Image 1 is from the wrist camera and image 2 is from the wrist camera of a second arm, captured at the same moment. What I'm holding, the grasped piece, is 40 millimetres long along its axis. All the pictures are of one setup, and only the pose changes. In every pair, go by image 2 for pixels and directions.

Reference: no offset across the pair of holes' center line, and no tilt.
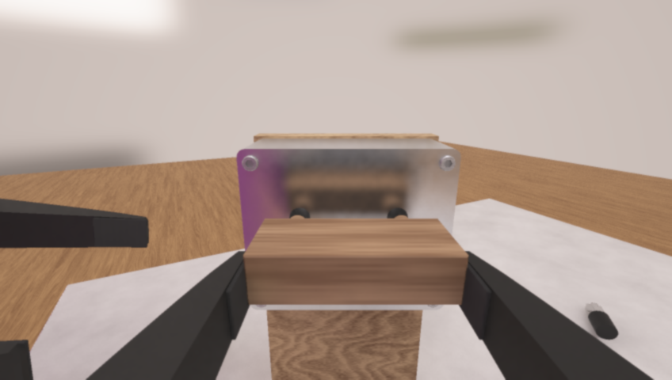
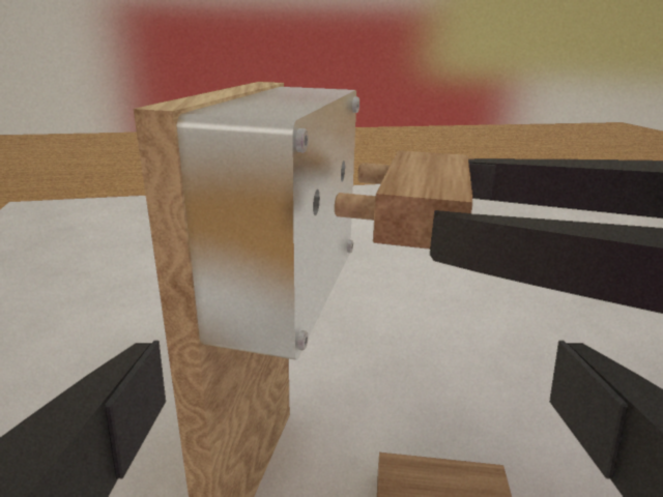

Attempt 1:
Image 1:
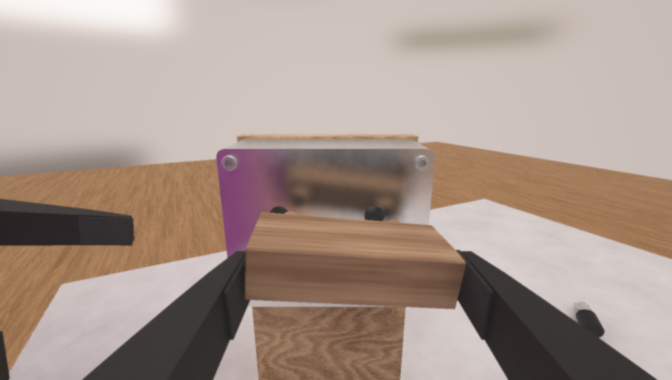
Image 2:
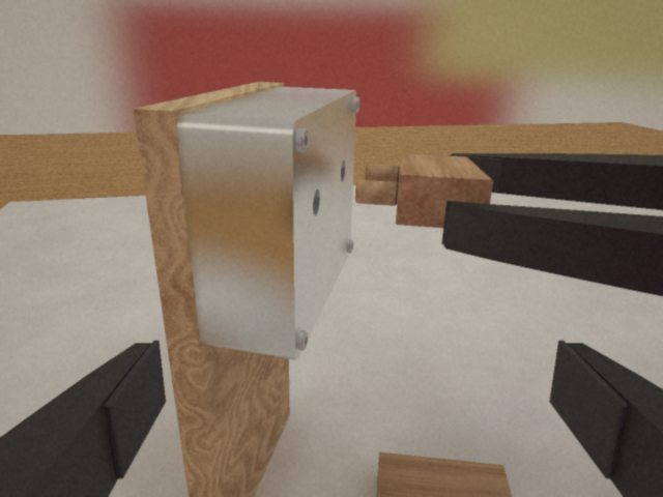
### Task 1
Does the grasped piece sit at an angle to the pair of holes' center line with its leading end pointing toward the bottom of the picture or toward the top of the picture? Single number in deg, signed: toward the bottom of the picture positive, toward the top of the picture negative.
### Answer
+1
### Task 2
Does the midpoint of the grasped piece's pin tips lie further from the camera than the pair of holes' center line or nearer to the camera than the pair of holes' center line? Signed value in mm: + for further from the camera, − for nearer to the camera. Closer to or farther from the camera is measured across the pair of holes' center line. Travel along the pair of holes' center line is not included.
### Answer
+6.0
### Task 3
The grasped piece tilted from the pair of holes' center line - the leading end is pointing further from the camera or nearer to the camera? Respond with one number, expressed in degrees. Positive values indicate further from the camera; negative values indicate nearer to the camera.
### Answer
-4
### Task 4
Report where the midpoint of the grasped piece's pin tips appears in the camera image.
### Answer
[361, 181]

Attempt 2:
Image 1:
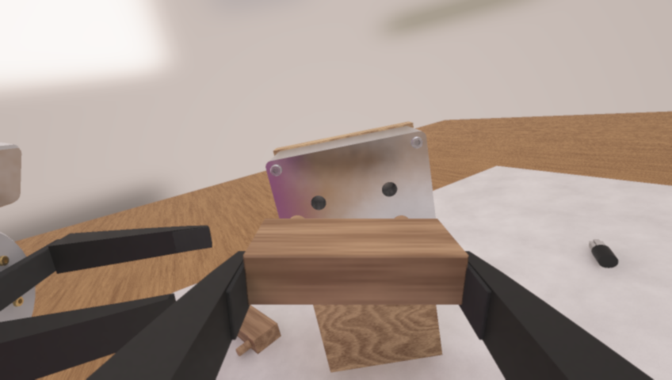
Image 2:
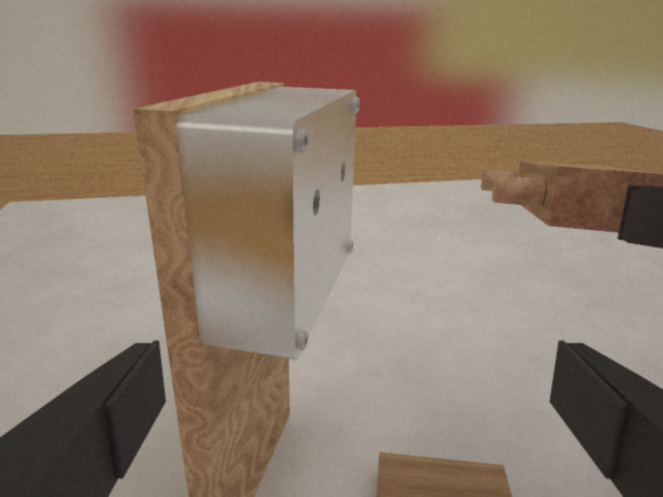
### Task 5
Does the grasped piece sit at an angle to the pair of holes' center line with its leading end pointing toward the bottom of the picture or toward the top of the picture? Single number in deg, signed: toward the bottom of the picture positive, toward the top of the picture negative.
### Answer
0
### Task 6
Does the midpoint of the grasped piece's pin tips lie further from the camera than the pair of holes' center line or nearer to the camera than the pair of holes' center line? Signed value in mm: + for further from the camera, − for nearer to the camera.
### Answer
-5.1
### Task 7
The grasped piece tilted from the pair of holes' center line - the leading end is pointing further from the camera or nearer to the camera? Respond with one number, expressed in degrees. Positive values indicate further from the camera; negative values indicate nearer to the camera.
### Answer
0
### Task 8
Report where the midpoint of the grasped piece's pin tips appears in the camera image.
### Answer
[487, 183]

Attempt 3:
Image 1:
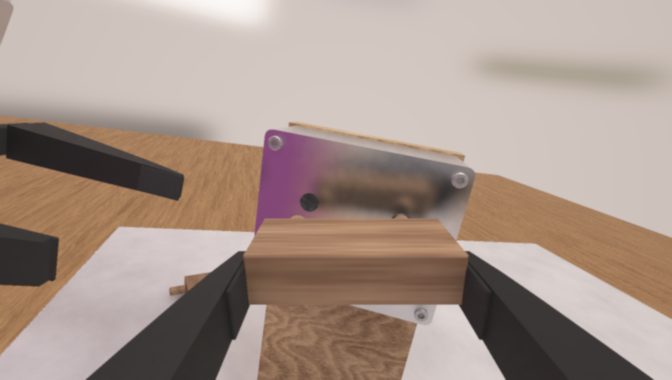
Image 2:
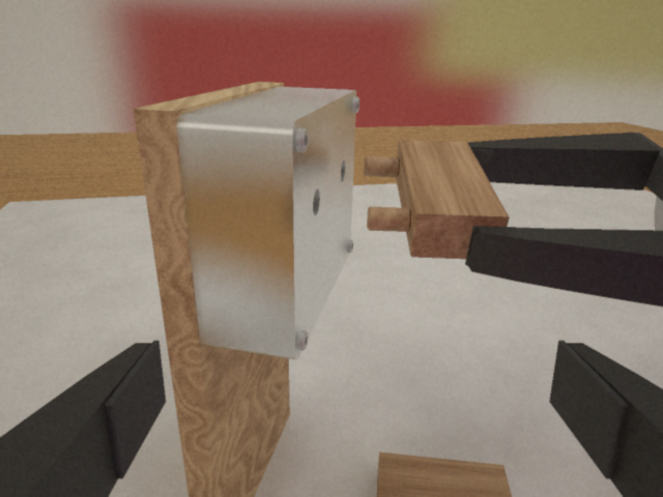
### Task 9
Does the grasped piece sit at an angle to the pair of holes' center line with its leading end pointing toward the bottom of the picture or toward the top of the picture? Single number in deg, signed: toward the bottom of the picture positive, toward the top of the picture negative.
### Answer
+3
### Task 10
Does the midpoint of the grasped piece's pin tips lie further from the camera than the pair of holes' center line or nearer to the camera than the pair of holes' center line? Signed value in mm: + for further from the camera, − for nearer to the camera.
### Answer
+0.2
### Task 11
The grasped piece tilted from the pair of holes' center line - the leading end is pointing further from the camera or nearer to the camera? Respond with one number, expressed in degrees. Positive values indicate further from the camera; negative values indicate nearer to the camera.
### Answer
-11
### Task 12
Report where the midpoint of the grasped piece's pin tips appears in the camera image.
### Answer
[365, 189]
